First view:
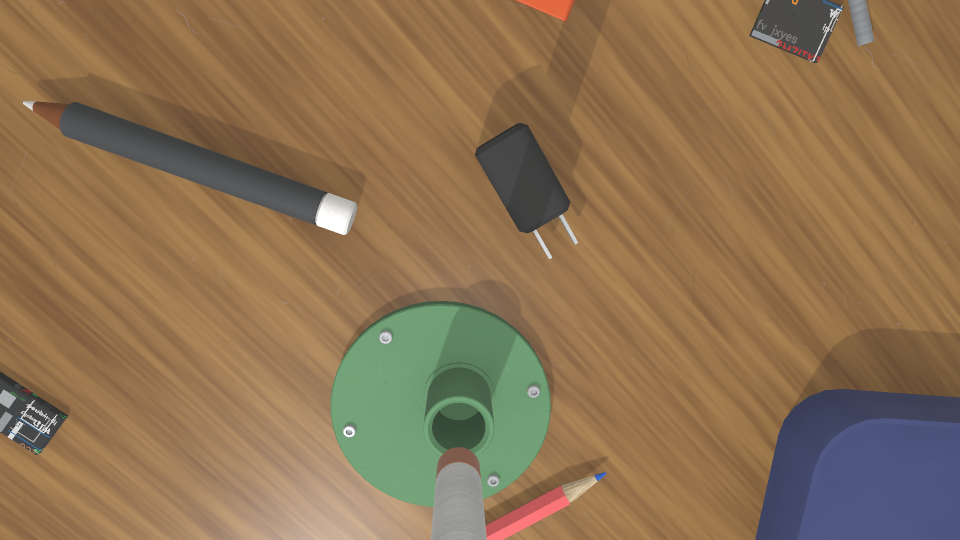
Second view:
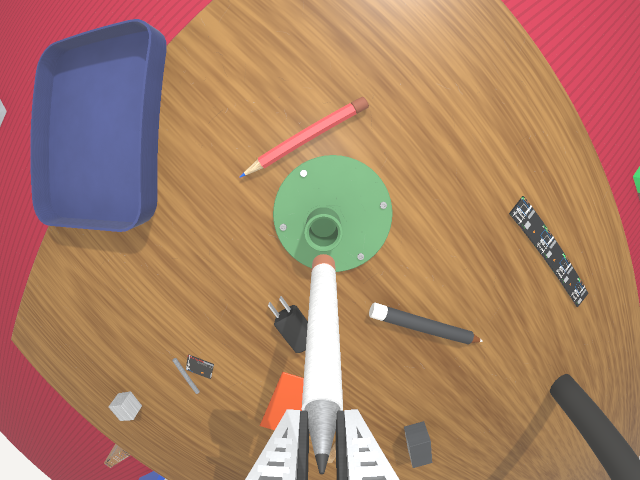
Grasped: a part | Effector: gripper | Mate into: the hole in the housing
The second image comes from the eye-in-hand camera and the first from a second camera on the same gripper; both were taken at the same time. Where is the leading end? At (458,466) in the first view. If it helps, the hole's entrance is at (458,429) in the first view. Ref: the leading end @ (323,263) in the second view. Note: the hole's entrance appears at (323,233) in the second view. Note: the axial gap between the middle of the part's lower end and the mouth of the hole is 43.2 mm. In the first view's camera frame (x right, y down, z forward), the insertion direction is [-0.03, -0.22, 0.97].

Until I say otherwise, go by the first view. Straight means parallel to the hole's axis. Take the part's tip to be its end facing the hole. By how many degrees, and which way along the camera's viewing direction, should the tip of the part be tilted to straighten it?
8° toward the camera
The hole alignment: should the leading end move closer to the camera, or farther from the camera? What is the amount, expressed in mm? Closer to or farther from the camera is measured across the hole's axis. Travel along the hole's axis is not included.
9.1 mm farther
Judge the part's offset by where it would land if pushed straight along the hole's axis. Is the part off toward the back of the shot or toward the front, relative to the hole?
Toward the front
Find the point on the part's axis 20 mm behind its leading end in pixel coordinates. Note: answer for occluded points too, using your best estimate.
(458,494)
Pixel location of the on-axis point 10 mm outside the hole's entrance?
(458,441)
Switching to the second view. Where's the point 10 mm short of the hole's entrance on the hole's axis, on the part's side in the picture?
(323,236)
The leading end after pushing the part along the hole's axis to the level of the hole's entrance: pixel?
(323,244)
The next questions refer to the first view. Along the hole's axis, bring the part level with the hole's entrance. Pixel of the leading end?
(458,409)
